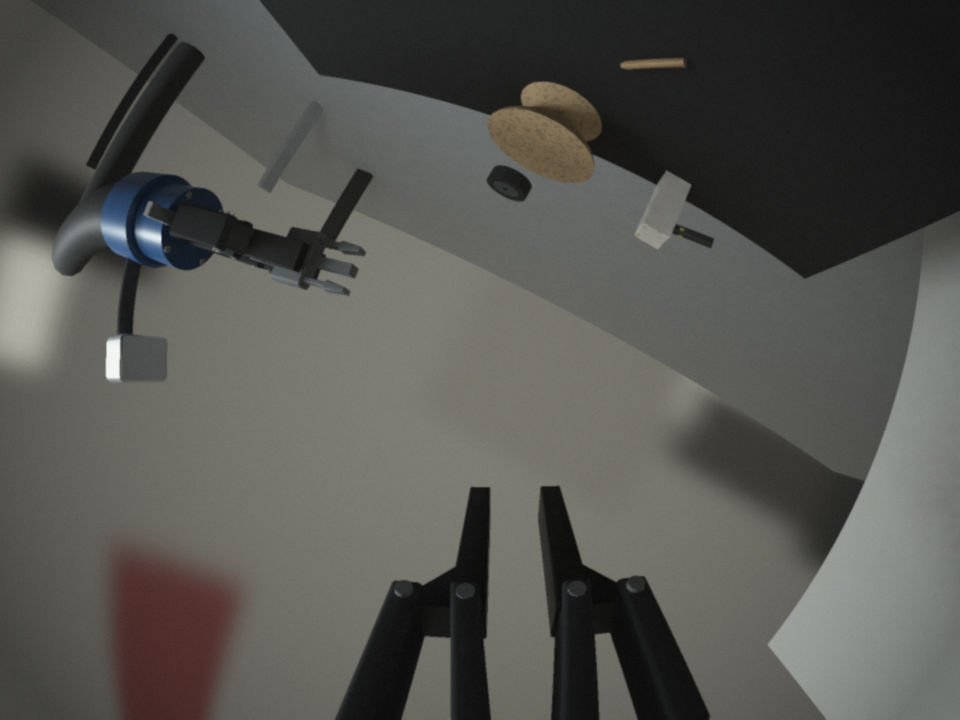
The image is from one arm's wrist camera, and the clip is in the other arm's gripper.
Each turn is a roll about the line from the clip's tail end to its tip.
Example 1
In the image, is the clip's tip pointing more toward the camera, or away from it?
Toward
